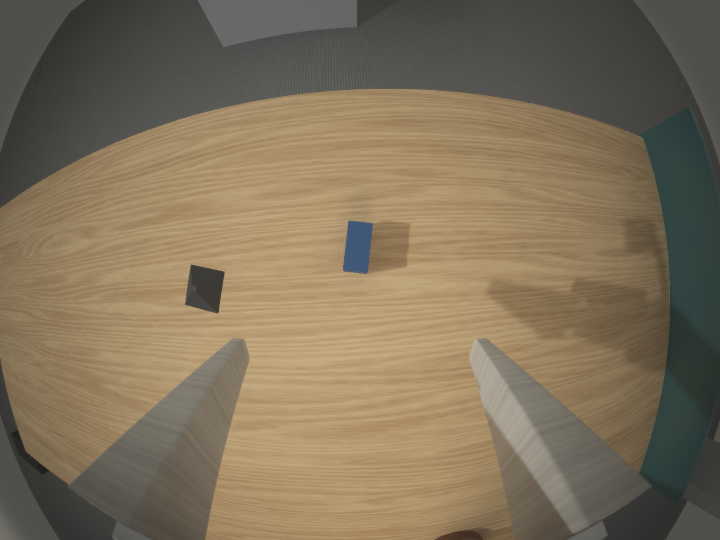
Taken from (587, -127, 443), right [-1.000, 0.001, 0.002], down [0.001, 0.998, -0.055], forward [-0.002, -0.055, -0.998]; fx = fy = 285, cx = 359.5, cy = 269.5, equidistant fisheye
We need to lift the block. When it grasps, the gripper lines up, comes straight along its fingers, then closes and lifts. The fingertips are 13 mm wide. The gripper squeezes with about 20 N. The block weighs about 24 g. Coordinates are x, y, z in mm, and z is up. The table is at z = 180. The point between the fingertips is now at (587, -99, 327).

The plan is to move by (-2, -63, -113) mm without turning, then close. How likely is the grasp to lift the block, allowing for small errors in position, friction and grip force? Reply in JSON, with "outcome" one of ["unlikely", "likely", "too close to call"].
{"outcome": "too close to call"}

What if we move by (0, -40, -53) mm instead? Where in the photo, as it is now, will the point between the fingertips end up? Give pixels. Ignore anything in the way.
(359, 265)

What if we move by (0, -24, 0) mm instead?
(359, 295)
